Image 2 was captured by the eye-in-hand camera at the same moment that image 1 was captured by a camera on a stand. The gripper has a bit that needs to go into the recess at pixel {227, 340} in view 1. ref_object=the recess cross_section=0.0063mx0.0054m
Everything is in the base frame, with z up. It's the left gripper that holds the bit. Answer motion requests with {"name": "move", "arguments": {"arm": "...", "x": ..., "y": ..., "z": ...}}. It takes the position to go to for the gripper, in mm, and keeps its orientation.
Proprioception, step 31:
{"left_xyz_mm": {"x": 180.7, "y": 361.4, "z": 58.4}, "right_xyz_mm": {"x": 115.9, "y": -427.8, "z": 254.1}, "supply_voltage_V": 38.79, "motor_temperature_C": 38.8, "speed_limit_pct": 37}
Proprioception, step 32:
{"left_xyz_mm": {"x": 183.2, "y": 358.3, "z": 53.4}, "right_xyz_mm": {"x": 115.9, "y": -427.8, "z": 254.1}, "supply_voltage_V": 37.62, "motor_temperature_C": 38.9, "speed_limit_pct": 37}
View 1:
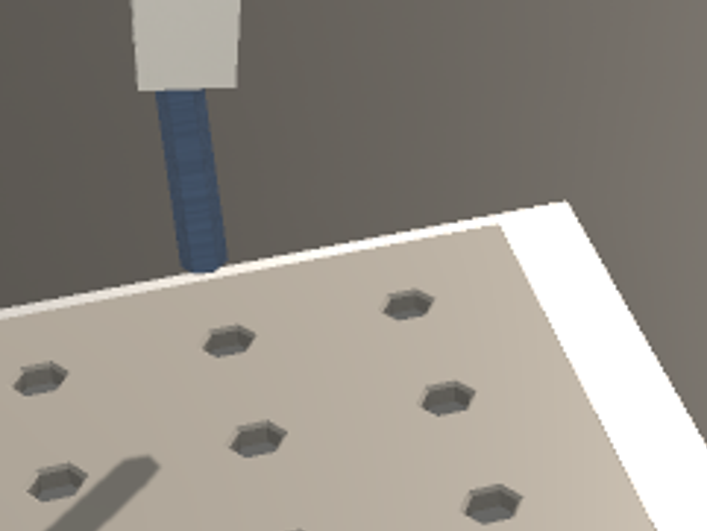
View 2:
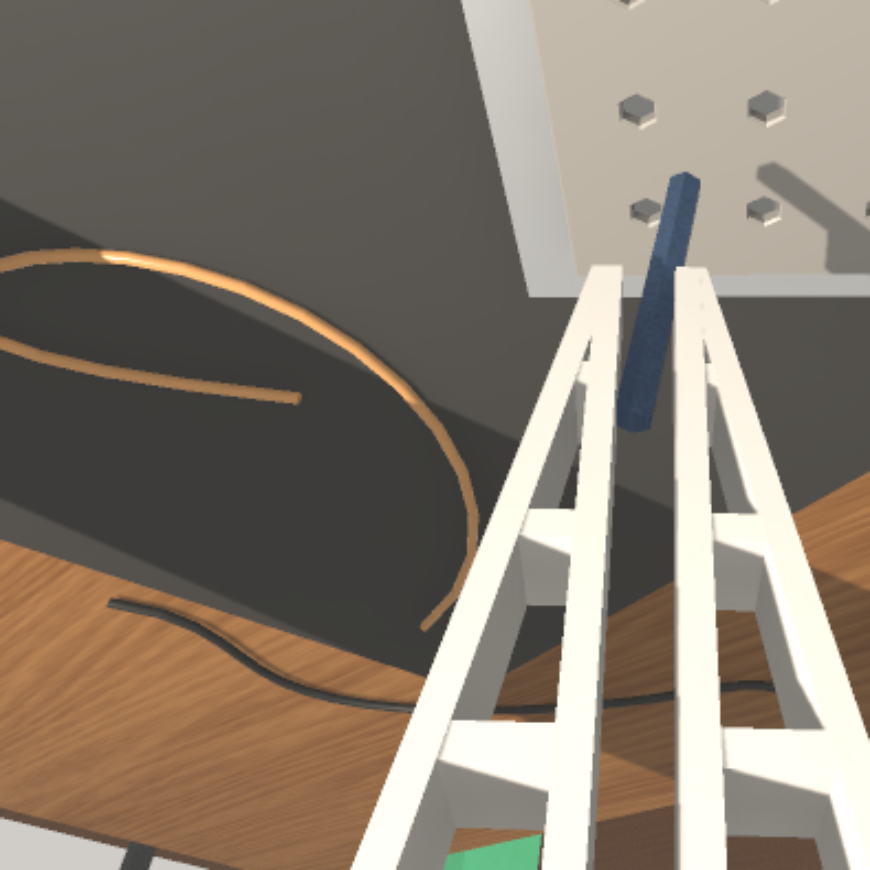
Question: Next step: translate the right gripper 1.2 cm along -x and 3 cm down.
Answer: {"name": "move", "arguments": {"arm": "right", "x": 103.9, "y": -427.8, "z": 224.1}}
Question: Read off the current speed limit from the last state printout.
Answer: 37%
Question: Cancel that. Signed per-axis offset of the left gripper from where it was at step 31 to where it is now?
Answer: {"x": 2.5, "y": -3.1, "z": -5.0}
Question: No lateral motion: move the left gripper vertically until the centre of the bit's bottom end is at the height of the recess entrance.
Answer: {"name": "move", "arguments": {"arm": "left", "x": 183.2, "y": 358.3, "z": 37.1}}
